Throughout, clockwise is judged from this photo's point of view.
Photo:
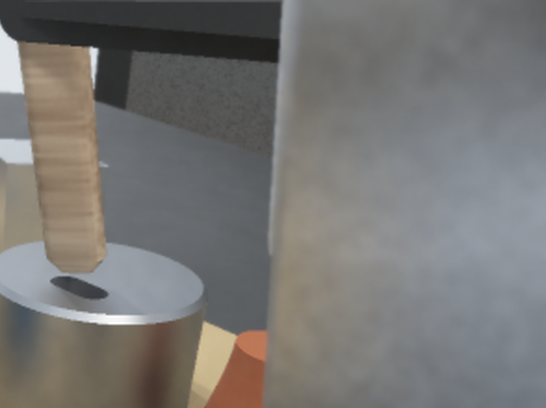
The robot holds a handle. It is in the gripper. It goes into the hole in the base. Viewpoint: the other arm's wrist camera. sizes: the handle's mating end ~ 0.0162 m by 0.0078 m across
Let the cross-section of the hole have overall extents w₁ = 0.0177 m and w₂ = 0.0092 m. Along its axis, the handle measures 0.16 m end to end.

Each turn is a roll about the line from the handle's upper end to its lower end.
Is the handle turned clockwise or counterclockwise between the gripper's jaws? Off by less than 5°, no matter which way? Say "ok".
counterclockwise
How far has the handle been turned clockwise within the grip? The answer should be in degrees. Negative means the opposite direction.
-30
